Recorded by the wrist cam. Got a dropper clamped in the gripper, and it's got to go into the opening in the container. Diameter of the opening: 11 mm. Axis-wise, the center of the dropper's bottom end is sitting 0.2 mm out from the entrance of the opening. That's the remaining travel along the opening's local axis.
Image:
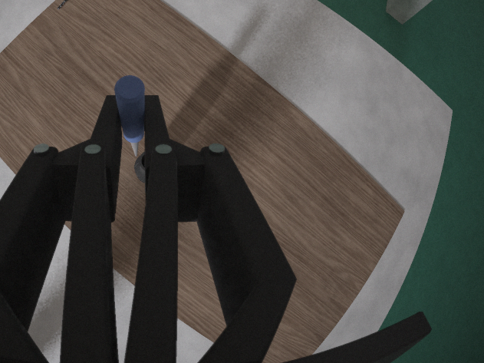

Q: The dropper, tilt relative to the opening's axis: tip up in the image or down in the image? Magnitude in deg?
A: 6° down

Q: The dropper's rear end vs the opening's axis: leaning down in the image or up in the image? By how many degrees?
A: 6° up

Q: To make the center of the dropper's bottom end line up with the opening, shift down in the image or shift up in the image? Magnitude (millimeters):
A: 3.2 mm down

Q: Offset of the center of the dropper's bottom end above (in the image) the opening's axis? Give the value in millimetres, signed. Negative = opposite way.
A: +3.2

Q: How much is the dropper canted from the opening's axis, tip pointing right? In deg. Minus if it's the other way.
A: 0

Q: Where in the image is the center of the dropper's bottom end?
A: (136, 155)

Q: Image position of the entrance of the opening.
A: (150, 160)

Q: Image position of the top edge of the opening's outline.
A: (150, 152)

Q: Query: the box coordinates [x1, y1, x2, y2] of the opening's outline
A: [141, 152, 159, 169]

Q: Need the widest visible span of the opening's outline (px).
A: 18

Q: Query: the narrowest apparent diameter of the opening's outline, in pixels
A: 18

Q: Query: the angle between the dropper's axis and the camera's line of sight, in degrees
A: 12

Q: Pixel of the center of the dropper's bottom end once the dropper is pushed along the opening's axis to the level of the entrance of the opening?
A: (136, 155)

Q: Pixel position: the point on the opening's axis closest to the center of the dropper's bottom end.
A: (150, 160)
